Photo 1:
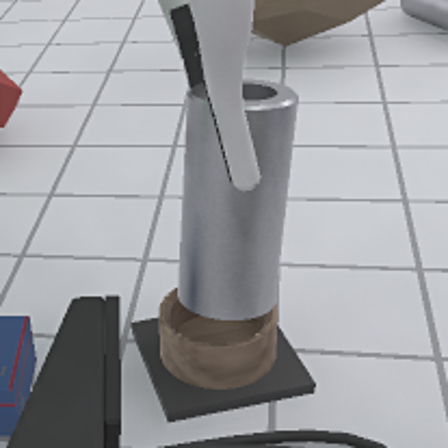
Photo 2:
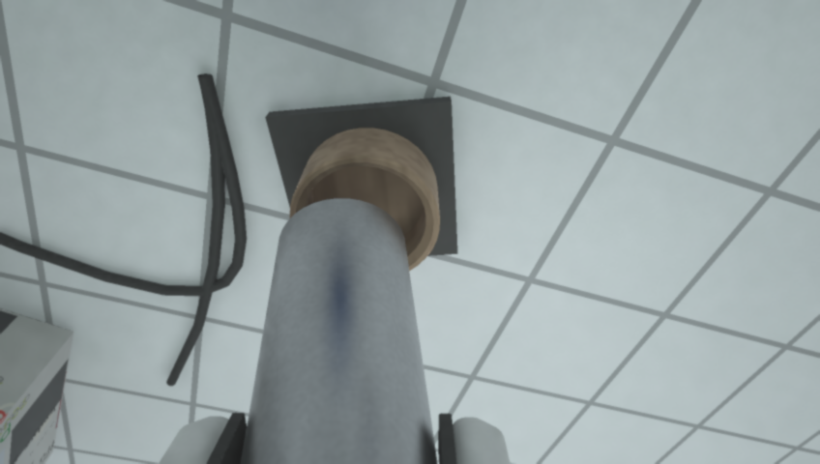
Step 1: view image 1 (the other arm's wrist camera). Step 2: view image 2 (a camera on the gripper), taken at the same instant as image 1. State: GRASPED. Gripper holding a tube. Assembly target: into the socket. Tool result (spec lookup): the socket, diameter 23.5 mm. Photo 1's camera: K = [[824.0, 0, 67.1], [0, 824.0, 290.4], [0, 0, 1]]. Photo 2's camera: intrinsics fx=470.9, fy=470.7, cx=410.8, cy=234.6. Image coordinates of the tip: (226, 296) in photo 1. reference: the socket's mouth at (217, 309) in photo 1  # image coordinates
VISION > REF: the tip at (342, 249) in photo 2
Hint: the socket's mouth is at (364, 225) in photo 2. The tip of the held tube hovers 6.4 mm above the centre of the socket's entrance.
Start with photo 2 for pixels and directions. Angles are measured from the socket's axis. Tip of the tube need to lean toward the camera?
No

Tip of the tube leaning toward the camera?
Yes

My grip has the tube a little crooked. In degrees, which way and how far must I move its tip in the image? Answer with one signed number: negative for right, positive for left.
-7°

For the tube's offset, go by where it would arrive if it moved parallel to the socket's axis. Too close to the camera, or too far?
Too far.

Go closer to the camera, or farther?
Closer.
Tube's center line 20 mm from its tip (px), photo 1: (232, 218)
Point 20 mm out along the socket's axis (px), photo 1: (217, 240)
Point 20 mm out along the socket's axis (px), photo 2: (353, 294)
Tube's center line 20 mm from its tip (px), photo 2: (342, 338)
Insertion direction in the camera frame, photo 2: [0.01, -0.56, 0.83]
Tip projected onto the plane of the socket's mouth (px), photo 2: (347, 230)
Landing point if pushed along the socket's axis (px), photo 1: (225, 317)

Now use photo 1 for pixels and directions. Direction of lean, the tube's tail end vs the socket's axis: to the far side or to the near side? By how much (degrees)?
8° to the far side
